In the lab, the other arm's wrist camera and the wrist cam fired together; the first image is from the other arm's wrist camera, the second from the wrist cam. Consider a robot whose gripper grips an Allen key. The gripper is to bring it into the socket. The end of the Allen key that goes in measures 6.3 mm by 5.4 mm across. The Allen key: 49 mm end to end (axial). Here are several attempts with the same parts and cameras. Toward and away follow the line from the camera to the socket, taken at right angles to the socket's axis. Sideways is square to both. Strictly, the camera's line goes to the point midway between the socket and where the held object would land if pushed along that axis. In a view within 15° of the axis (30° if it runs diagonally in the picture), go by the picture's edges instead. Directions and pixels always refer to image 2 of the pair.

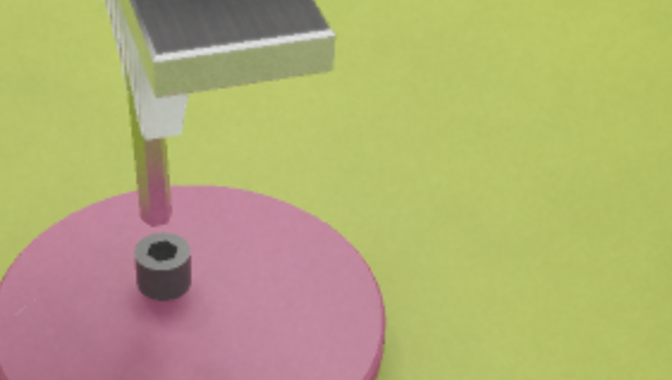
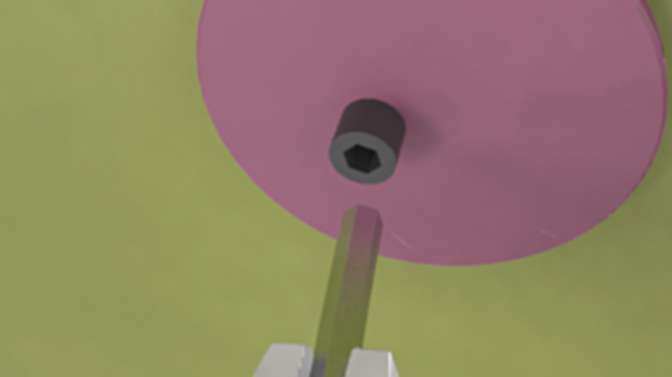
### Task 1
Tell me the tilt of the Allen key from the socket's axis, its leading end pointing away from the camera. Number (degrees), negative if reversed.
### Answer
-1
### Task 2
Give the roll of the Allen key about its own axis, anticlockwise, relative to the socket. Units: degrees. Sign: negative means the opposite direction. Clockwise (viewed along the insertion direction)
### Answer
-2
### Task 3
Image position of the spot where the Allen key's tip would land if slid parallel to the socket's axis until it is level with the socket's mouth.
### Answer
(378, 165)

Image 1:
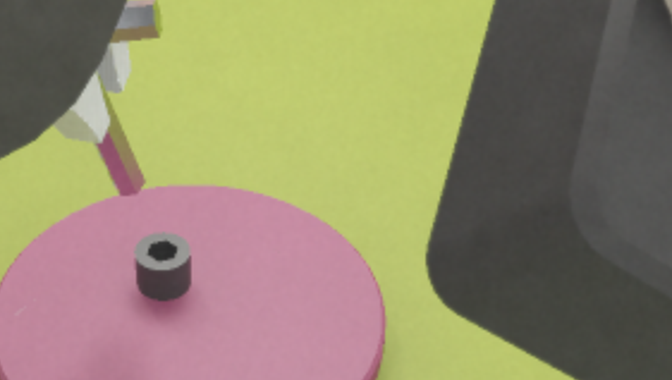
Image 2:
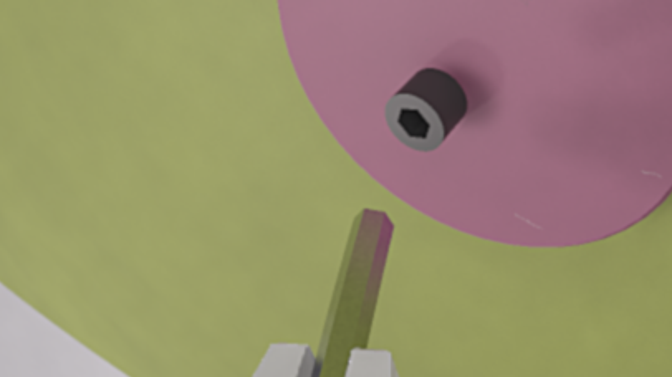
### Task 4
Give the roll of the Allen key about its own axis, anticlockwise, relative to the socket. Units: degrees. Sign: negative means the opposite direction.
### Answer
-21
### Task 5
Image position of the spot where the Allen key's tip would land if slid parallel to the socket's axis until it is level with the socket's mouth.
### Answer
(433, 149)
